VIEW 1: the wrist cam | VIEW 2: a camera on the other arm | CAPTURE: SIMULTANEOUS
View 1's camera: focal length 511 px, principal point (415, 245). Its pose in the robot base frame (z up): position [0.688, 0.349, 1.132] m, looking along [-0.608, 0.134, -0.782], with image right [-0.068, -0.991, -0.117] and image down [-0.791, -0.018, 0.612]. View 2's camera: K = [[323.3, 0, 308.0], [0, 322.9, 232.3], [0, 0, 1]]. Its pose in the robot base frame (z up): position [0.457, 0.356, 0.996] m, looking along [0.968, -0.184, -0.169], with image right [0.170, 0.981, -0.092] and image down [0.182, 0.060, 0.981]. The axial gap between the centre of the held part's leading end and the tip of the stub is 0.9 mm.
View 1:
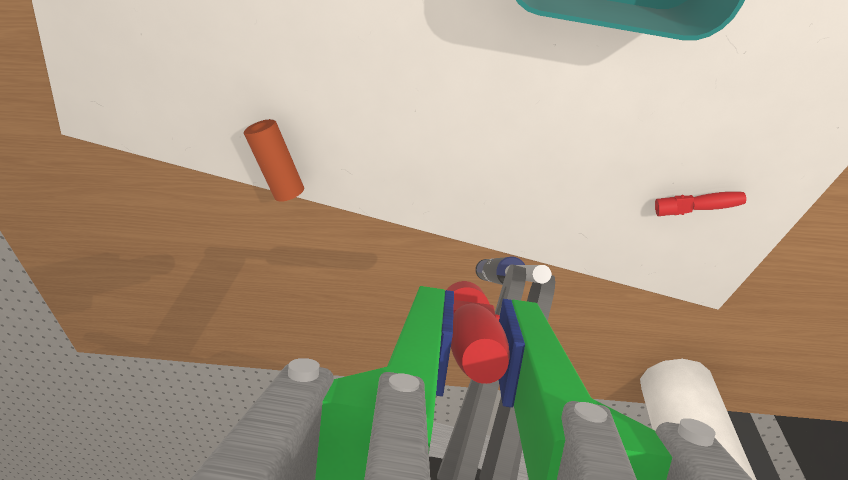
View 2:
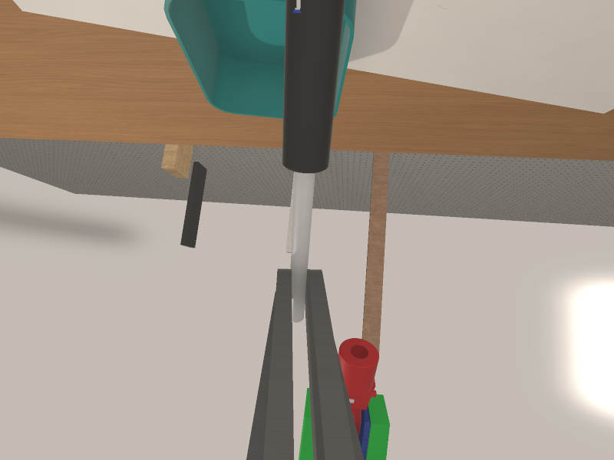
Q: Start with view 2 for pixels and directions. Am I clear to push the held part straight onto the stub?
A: No. Swing the held part's rear end 7° away from the viewer, pivoting on its leading end. Move the held part 2.4 cm to the left and 1.1 cm away from the viewer. Then push it straight on.
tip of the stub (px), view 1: (542, 274)
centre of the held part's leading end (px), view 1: (463, 302)
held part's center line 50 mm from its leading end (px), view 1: (480, 346)
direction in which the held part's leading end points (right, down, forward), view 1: [0.02, -0.08, 1.00]
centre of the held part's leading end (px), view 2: (359, 351)
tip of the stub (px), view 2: (296, 316)
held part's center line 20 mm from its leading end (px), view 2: (350, 392)
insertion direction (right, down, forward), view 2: [0.06, -0.86, -0.51]
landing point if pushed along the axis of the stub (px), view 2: (359, 349)
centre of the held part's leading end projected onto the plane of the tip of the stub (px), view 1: (463, 302)
